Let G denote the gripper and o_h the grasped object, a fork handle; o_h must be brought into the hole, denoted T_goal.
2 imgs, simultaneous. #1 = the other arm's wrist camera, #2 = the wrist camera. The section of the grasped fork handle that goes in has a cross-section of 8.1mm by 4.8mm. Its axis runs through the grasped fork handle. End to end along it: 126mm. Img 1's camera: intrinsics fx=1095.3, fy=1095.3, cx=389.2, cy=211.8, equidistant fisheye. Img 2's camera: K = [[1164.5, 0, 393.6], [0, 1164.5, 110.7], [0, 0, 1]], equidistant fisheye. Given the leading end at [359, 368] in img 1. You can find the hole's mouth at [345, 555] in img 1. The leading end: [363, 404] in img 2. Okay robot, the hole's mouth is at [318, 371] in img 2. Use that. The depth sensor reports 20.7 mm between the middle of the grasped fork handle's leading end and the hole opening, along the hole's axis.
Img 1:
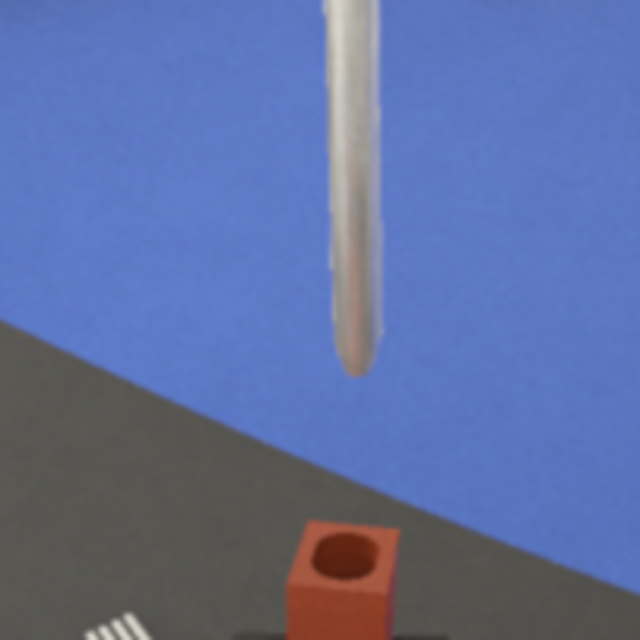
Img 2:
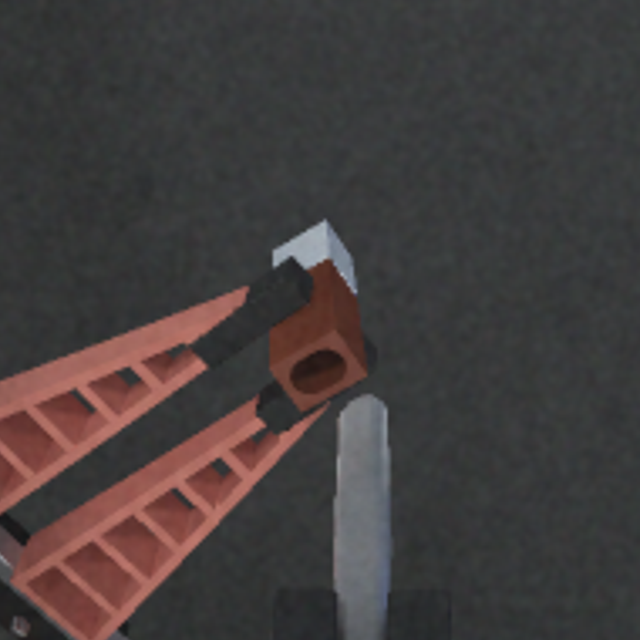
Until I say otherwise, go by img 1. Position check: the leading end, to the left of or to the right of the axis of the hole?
Right
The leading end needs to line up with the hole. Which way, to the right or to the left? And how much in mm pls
Left, 0.8 mm
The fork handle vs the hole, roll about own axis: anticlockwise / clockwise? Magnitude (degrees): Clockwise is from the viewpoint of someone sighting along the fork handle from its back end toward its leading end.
Clockwise, 6 degrees
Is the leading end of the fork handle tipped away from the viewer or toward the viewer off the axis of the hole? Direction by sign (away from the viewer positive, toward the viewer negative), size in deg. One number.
2
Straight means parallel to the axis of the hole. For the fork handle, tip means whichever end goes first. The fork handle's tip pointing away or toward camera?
away
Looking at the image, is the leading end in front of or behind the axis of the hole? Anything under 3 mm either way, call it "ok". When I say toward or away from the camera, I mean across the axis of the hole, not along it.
Behind
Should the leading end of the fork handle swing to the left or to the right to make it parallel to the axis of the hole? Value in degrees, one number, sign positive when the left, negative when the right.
3
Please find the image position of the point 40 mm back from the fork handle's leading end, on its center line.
[352, 24]
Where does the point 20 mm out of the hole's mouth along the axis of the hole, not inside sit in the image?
[351, 402]
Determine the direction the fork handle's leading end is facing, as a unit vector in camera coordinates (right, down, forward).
[0.01, 0.96, 0.27]
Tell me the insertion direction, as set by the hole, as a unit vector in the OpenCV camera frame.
[-0.05, 0.97, 0.24]
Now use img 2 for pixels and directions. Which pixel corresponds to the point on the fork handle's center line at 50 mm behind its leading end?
[362, 581]
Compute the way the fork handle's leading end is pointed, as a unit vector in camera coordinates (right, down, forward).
[-0.02, -0.23, 0.97]
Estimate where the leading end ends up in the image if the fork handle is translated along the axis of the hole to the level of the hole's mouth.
[356, 349]
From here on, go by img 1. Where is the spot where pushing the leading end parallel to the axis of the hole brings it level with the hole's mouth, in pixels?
[353, 521]
